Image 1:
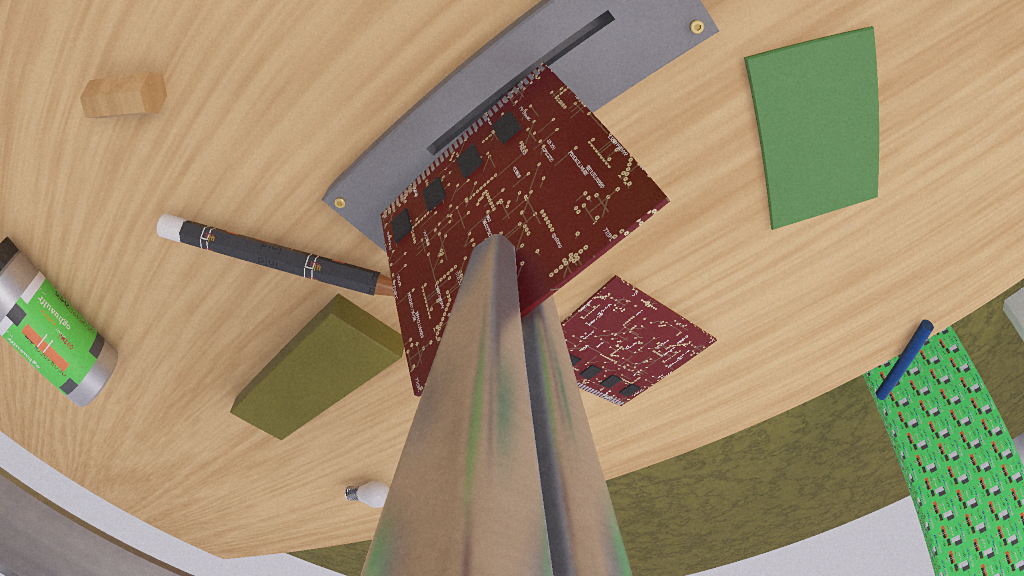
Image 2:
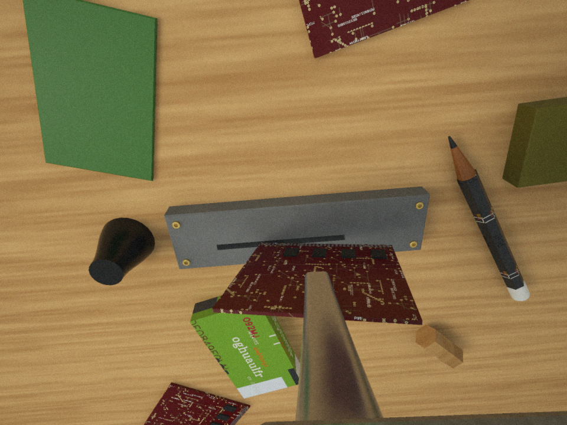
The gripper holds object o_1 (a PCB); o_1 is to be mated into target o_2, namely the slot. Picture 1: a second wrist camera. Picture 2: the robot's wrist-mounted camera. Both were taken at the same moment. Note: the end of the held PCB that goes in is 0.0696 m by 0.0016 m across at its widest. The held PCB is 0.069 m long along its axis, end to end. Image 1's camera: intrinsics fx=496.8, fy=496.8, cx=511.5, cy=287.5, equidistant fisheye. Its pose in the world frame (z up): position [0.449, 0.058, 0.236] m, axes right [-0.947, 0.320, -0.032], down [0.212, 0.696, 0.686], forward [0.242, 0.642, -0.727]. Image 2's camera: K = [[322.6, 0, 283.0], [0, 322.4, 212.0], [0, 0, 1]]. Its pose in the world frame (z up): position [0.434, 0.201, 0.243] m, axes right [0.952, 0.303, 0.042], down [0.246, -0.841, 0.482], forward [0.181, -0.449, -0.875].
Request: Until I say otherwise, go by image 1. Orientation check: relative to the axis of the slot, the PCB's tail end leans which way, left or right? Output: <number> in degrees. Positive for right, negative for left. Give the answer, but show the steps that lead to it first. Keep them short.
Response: Leading end at [458, 141]
50 mm back along its center line: [504, 247]
If it were straight, that would be at [431, 242]
The difference has a component of 73.2 px right
At about 4.47 px/mm, that's 73.2 / 4.47 = 16.4 mm
Its tail end leans asin(16.4 / 50) = 19° that way, so its leading end points left
Answer: 19
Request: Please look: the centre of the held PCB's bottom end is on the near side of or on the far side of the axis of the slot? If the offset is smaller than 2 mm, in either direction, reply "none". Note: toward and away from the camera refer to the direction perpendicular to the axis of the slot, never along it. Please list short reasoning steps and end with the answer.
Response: Image 1: leading end at [458, 141], slot at [513, 85]
Image 2: leading end at [323, 245], slot at [281, 242]
Let g be the gap along the axis, d the offset away from image 1's camera, and s the offset to the right in image 1
s ≈ -13.1 mm
In image 1 it looks 18.2 mm out along the axis: 0.34 g + 0.93 d + 0.12 s = 18.2
In image 2 it looks 2.9 mm out along the axis: 0.56 g - 0.52 d - 0.64 s = 2.9
Solving: g = 7.4 mm, d = 18.5 mm
Answer: Far side
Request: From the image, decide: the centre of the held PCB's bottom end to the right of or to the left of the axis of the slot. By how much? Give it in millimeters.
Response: Left, 13.1 mm
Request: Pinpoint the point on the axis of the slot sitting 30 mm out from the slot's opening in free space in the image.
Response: [510, 126]
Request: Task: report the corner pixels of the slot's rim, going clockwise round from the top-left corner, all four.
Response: [425, 148], [608, 9], [615, 19], [433, 155]
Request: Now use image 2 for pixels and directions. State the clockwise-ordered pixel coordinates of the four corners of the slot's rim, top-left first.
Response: [216, 244], [345, 234], [345, 239], [217, 250]
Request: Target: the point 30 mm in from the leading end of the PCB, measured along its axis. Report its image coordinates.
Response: [319, 268]
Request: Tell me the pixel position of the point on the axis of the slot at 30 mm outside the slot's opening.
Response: [283, 277]
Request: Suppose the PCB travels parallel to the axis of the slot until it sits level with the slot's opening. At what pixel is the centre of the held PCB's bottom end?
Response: [321, 237]
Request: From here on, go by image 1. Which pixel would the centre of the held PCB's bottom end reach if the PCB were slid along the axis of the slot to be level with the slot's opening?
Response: [460, 130]
